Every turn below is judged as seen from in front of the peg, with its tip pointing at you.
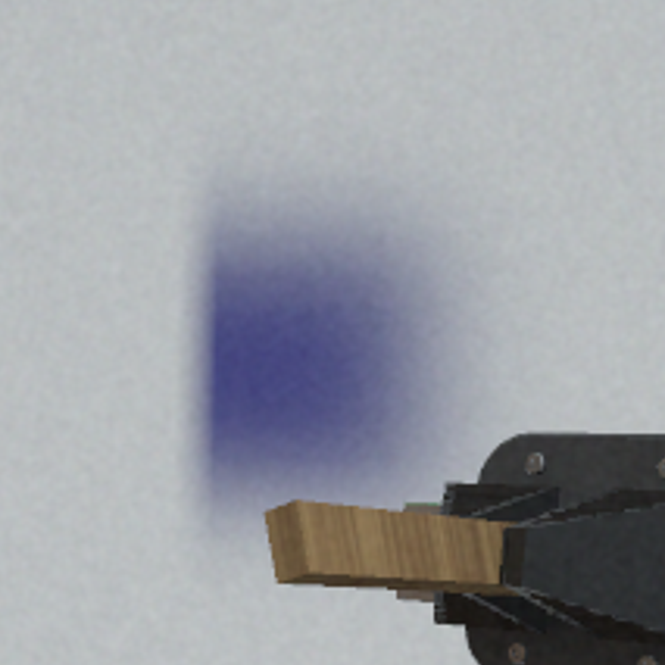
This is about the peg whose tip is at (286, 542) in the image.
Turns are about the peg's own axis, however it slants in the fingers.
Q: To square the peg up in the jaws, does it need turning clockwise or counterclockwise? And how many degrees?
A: 18 deg clockwise

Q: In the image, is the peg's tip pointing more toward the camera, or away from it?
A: Toward
